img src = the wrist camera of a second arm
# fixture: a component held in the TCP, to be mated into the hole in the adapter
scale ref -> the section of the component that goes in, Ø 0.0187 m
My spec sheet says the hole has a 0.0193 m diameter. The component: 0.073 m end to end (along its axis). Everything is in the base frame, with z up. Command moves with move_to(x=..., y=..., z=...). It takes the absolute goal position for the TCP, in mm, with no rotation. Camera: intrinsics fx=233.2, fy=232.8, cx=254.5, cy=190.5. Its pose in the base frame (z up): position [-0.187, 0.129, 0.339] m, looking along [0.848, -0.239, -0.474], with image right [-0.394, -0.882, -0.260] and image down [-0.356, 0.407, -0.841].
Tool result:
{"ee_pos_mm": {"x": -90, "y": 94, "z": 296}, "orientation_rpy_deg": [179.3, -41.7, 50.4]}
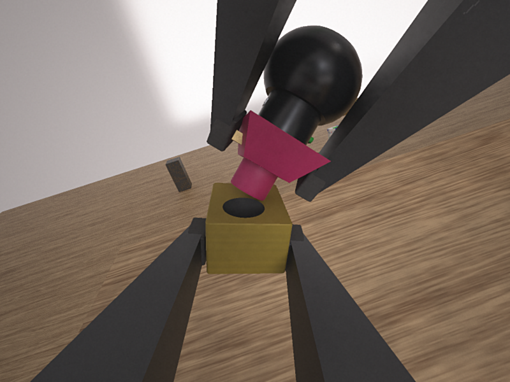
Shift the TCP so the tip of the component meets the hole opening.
move_to(x=-96, y=99, z=292)
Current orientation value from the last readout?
[179.3, -41.7, 50.4]
